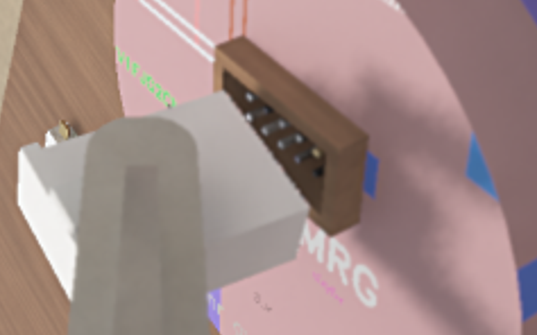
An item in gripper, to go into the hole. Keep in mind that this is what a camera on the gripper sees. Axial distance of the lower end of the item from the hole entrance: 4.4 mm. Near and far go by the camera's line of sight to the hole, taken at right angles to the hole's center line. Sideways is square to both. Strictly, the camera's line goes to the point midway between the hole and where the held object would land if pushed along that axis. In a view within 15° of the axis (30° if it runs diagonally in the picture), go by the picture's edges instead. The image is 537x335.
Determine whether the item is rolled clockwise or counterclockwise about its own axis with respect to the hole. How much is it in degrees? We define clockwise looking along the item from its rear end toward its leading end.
Clockwise, 10°
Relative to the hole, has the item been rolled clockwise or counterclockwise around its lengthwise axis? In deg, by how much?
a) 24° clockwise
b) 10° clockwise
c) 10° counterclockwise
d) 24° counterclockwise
b
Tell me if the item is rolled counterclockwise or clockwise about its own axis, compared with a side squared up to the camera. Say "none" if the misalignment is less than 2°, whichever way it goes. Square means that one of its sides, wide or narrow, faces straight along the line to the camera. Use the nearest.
Counterclockwise
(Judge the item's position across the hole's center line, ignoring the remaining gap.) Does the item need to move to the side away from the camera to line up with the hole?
Yes
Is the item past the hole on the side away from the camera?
No
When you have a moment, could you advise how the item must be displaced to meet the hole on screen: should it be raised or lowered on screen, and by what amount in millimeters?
Raised, 2.8 mm
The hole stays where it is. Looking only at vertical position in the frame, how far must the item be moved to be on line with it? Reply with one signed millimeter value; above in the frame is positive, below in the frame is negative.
+2.8 mm
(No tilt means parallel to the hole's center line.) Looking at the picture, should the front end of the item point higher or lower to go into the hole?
higher
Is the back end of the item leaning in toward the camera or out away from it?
away
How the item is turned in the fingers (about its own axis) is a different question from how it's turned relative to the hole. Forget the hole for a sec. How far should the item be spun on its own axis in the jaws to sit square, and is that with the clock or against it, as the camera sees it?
10 degrees against the clock
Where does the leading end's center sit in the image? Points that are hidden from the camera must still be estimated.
(261, 172)
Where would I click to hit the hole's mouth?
(270, 139)
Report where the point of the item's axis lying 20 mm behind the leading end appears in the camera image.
(95, 230)
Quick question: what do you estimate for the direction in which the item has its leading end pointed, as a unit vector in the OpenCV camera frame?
[0.88, -0.24, 0.40]
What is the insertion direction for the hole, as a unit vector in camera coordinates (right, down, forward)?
[0.83, -0.30, 0.48]
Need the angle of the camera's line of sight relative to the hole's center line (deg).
60°
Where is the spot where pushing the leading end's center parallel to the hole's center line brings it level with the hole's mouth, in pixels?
(293, 157)
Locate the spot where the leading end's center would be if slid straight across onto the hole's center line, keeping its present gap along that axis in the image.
(239, 153)
